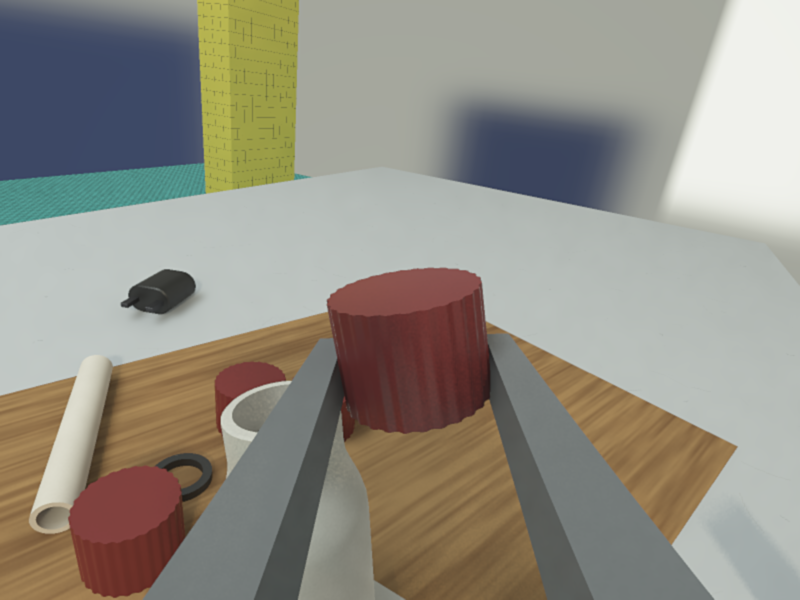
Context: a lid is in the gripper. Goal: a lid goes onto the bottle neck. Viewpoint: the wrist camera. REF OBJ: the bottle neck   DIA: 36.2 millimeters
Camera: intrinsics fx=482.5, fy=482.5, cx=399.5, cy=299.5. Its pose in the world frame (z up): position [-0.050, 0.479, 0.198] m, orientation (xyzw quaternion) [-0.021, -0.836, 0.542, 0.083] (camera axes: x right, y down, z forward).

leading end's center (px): (418, 391)
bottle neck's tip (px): (281, 406)
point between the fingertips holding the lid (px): (414, 356)
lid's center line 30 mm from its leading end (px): (404, 292)
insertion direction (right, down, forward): [0.04, 0.95, 0.30]
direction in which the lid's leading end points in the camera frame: [0.14, 0.94, 0.30]
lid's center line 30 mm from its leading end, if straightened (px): (415, 291)
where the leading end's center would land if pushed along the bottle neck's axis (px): (419, 418)
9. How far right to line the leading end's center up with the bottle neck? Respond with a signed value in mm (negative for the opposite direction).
-41
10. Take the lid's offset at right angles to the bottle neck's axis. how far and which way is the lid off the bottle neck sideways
41 mm right
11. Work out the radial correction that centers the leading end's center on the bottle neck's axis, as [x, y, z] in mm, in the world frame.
[40.2, -14.5, -7.4]
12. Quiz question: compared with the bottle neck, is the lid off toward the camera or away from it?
Toward it
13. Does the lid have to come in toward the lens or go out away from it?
out
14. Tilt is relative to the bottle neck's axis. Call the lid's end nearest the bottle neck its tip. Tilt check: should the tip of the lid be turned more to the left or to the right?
left
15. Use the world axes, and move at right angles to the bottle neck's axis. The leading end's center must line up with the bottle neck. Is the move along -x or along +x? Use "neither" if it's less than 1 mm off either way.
+x
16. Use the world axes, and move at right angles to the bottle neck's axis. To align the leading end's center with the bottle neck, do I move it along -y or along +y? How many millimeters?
-y, 14 mm
